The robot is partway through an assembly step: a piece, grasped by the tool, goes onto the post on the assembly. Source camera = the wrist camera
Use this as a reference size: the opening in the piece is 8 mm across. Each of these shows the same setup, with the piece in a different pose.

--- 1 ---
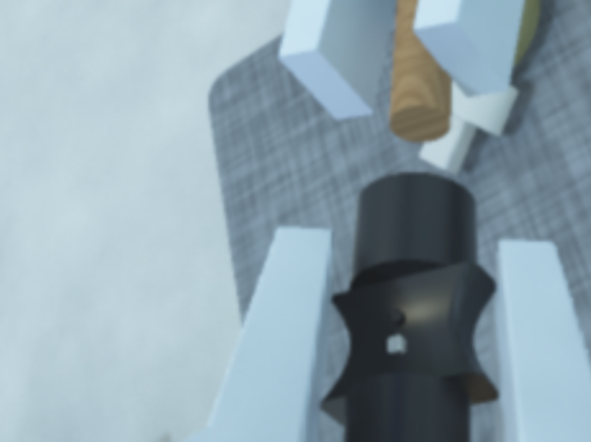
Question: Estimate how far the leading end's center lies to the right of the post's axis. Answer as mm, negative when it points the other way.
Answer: 0.0
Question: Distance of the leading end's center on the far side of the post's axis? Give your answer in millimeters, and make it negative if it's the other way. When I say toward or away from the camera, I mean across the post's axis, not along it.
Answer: 0.0
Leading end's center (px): (416, 204)

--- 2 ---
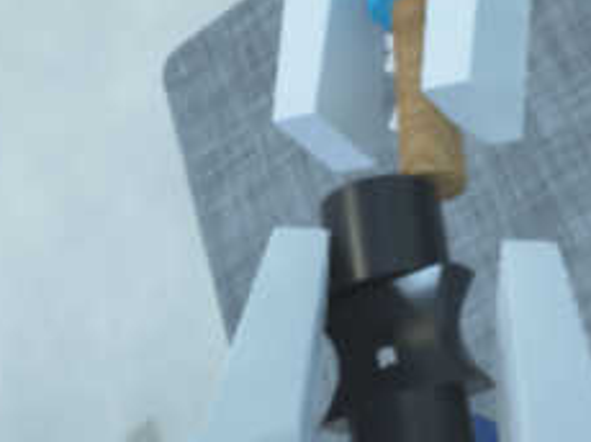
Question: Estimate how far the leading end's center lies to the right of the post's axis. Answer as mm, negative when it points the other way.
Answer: -6.4
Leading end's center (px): (378, 199)

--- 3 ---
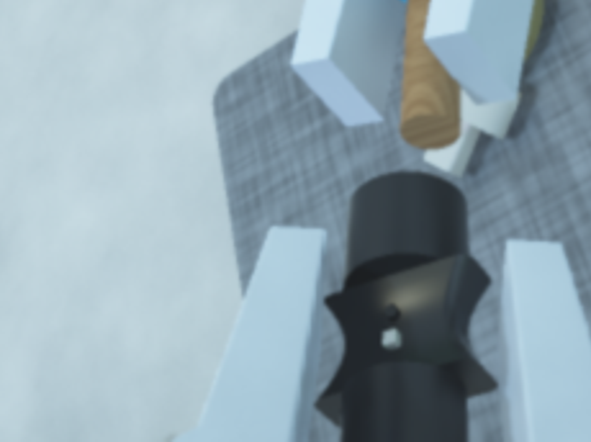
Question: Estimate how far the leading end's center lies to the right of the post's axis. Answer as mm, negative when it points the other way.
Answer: -2.3
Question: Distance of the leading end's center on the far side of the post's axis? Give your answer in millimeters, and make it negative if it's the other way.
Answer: -2.1
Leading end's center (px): (408, 207)

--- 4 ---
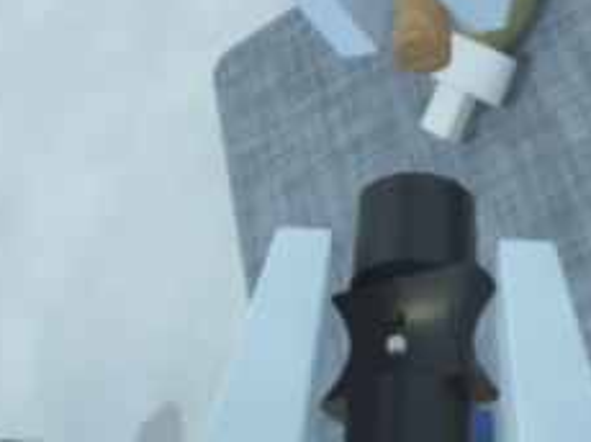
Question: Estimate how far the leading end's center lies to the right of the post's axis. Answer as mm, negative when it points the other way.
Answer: 0.0
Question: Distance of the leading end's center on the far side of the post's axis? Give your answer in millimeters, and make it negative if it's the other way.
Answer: 0.0
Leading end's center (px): (416, 204)

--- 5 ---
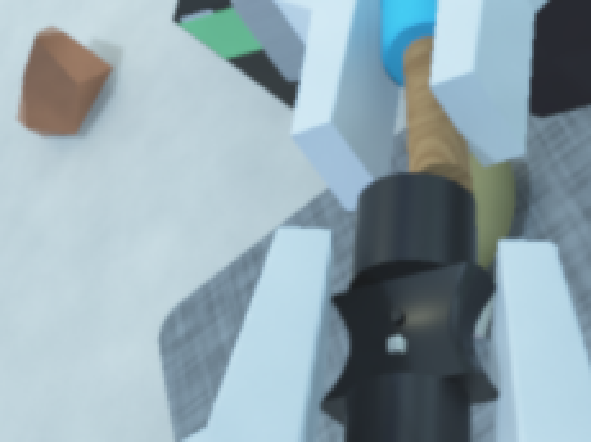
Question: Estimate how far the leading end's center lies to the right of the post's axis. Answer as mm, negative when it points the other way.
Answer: -3.0
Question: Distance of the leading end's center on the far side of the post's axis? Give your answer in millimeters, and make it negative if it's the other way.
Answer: -3.2
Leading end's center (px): (416, 204)

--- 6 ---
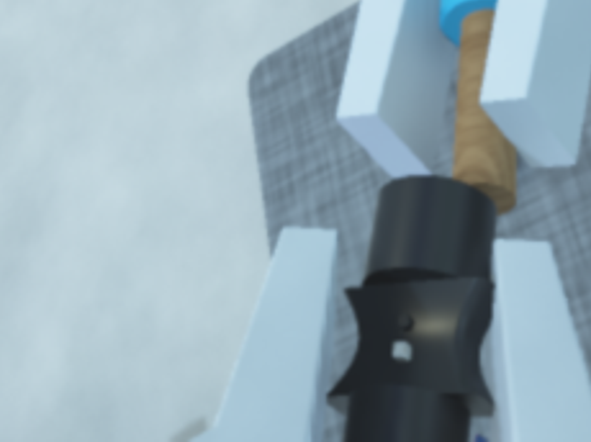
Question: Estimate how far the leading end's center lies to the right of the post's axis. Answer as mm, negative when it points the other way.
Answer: -5.3
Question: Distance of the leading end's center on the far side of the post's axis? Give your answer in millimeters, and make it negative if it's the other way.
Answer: -2.8
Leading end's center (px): (437, 202)

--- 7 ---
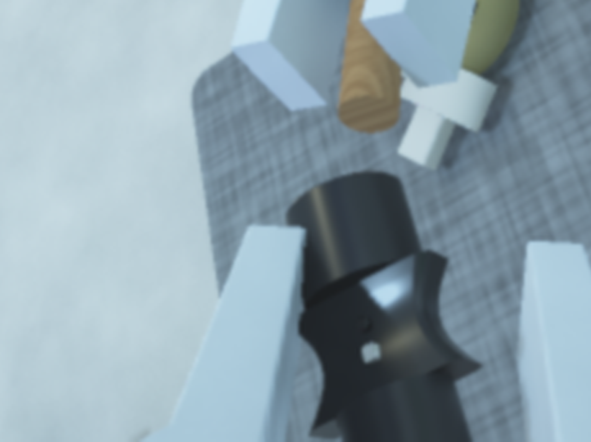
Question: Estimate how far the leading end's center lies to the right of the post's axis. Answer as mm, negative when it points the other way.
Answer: -1.9
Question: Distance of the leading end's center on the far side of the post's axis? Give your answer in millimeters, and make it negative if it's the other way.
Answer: -1.0
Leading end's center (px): (344, 201)
